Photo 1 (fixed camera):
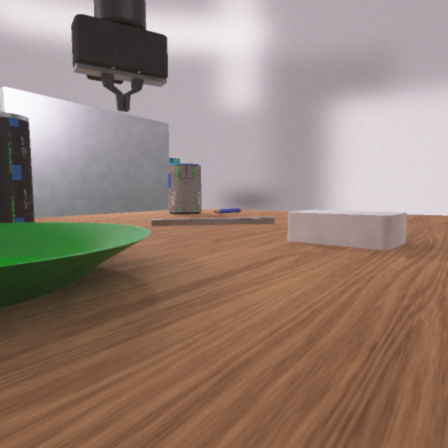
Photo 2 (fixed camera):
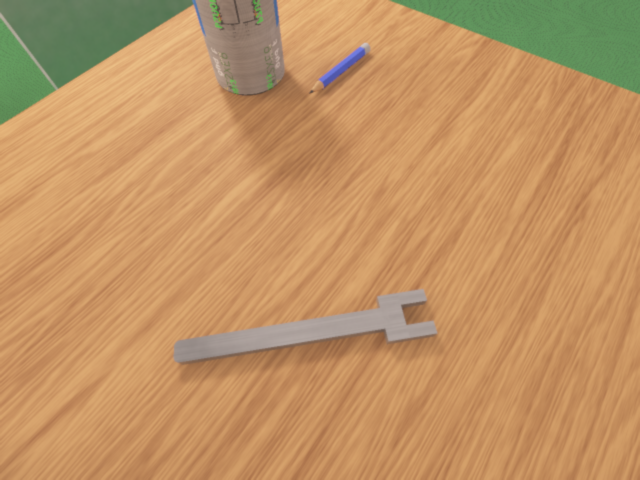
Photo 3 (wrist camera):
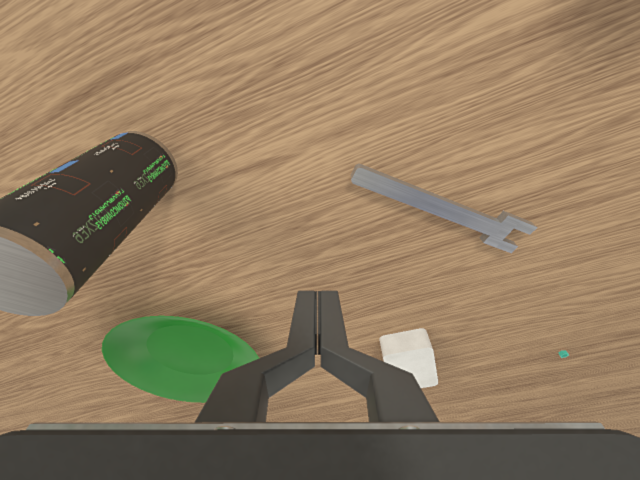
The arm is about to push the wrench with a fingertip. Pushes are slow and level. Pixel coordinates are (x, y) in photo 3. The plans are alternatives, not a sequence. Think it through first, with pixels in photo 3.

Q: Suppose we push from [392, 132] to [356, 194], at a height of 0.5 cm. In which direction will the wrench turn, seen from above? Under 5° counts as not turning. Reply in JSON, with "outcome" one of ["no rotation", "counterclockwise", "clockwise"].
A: Center of mass: [451, 210]
Looking along the push, its line passes 8.6 cm right of the center of mass.
Pushing on the right turns it counterclockwise.
Answer: {"outcome": "counterclockwise"}

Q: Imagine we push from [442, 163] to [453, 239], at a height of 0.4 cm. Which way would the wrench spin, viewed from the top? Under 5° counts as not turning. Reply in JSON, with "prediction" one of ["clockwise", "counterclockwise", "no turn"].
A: Center of mass: [451, 210]
Looking along the push, its line passes 0.2 cm right of the center of mass.
The fingertip meets that side 43° from head-on, so it slides along it, and the force ends up right of the center of mass.
That turns it counterclockwise.
Answer: {"prediction": "counterclockwise"}

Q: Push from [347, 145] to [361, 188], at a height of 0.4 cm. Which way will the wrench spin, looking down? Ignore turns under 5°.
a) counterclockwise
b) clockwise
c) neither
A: Center of mass: [451, 210]
Looking along the push, its line passes 7.0 cm right of the center of mass.
Pushing on the right turns it counterclockwise.
Answer: a

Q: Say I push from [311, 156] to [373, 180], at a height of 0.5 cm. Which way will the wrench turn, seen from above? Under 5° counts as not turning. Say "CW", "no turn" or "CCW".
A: Center of mass: [451, 210]
The line of the push goes through the center of mass.
That leaves almost no lever to turn it.
Answer: no turn

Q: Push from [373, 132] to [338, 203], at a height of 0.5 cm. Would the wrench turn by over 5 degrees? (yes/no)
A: Center of mass: [451, 210]
Looking along the push, its line passes 9.7 cm right of the center of mass.
Pushing on the right turns it counterclockwise.
Answer: yes

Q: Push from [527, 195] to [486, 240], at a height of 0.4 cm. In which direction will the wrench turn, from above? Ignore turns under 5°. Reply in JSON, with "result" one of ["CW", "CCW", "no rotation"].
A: Center of mass: [451, 210]
Looking along the push, its line passes 5.1 cm left of the center of mass.
Pushing on the left turns it clockwise.
Answer: {"result": "CW"}

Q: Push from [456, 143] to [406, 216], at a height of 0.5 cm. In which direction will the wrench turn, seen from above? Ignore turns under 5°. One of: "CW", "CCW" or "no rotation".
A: Center of mass: [451, 210]
Looking along the push, its line passes 3.4 cm right of the center of mass.
Pushing on the right turns it counterclockwise.
Answer: CCW

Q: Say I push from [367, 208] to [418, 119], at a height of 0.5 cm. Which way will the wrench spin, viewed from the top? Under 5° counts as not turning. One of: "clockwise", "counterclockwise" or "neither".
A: Center of mass: [451, 210]
Looking along the push, its line passes 7.1 cm left of the center of mass.
Pushing on the left turns it clockwise.
Answer: clockwise
